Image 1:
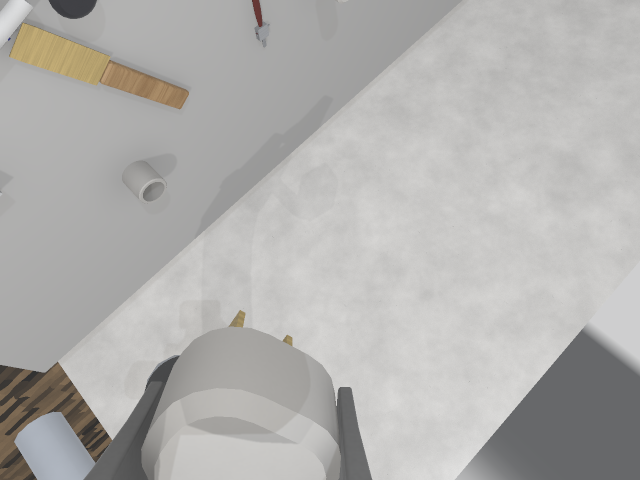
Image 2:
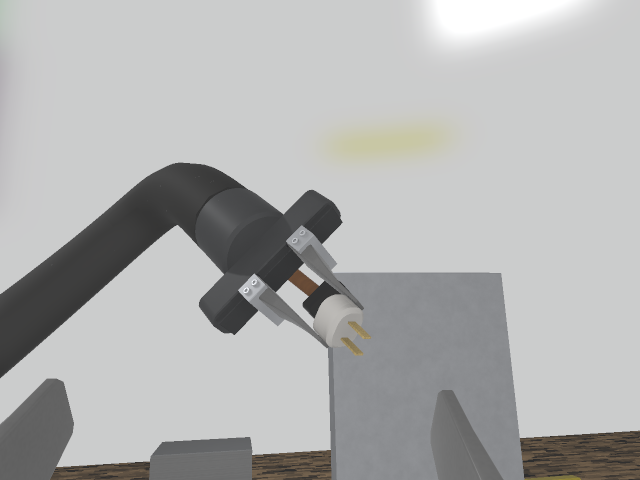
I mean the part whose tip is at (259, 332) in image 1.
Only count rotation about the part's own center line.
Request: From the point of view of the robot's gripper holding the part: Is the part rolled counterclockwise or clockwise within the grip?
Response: Clockwise
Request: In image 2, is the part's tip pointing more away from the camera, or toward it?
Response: Toward
